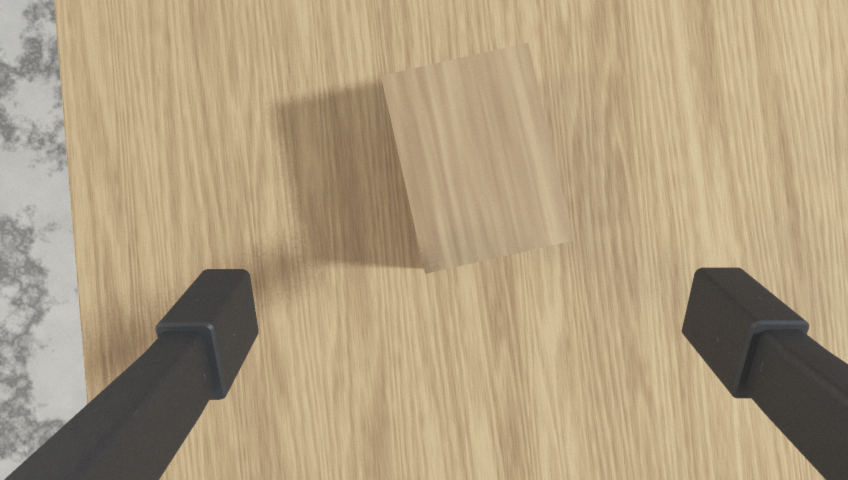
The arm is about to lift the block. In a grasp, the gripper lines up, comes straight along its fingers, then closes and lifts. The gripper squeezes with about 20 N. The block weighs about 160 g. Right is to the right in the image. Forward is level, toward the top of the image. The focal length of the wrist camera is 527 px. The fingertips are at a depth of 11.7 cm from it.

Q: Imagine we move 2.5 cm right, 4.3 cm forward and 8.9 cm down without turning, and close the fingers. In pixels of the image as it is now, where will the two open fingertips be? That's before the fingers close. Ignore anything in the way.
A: (391, 171) and (636, 170)

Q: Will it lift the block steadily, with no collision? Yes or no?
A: Yes
